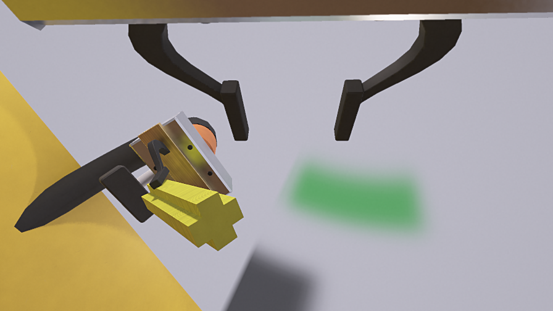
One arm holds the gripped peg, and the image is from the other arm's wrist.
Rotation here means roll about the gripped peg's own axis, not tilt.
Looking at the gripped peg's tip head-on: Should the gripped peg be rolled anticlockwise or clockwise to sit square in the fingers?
Anticlockwise

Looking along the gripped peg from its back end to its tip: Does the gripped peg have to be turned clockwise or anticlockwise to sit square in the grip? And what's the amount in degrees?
Clockwise, 14°

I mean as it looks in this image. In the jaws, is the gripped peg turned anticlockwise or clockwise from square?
Clockwise

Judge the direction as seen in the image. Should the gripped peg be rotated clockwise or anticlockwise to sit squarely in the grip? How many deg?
Anticlockwise, 14°
